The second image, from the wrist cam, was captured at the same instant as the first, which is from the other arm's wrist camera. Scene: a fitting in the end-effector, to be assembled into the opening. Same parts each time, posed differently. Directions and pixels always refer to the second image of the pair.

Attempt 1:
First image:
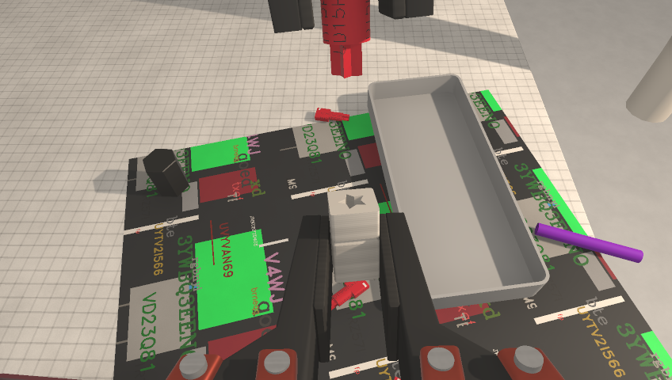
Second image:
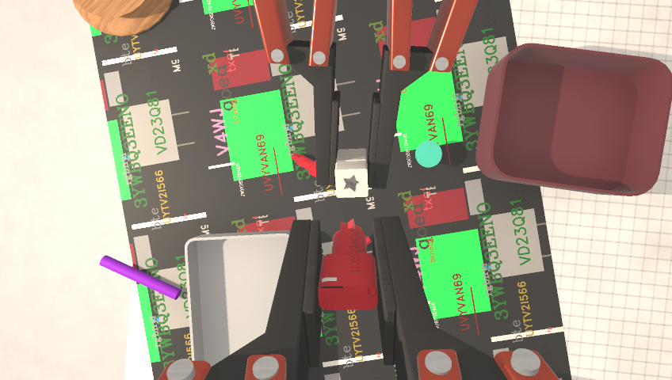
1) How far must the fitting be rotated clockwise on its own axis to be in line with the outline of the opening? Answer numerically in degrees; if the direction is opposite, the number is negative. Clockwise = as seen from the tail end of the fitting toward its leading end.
-1
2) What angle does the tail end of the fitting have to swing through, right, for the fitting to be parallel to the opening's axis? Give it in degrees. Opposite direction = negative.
0
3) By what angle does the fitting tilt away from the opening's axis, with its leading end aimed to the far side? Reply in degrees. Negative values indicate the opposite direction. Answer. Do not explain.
2

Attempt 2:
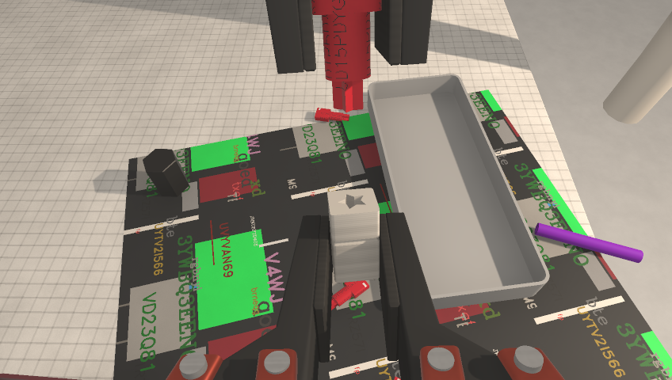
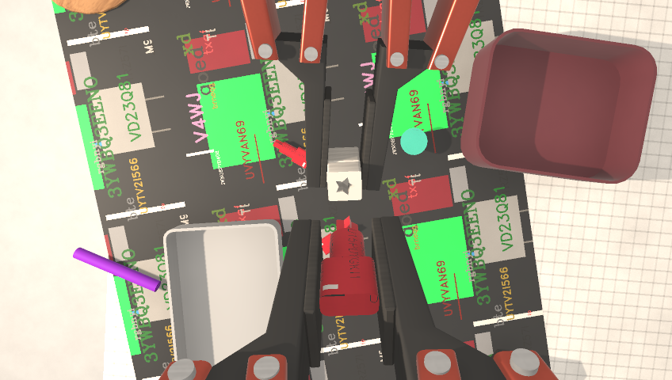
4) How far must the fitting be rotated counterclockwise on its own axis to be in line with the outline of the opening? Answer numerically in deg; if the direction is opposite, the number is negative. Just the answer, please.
0
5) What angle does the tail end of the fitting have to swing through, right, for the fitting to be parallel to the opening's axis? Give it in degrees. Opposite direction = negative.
0
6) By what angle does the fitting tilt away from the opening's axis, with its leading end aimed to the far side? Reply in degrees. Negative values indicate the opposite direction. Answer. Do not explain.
0
